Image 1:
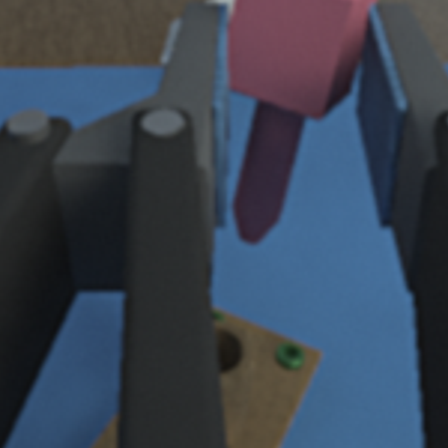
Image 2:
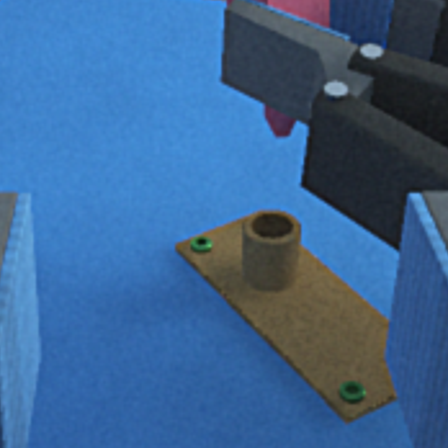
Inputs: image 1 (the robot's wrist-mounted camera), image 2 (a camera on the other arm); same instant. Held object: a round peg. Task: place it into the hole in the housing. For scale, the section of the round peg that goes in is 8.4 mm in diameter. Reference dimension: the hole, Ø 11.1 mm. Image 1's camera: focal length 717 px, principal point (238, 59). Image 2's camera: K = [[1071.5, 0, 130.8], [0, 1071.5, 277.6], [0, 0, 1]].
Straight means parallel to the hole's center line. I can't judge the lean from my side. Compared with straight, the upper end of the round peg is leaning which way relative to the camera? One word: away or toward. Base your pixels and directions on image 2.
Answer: away
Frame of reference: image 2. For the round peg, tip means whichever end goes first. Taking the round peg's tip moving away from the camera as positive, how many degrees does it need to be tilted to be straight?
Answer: 10°
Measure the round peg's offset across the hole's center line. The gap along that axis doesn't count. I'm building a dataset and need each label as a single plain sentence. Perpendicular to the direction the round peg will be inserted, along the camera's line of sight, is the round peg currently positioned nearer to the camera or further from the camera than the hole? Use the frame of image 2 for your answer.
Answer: It is positioned further from the camera.
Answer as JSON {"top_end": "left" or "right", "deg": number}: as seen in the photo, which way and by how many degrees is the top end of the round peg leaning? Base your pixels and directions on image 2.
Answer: {"top_end": "left", "deg": 4}
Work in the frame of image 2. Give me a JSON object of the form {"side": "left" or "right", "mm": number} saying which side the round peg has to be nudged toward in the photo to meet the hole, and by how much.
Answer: {"side": "left", "mm": 2}
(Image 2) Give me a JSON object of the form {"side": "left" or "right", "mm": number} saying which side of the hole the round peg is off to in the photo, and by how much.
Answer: {"side": "right", "mm": 2}
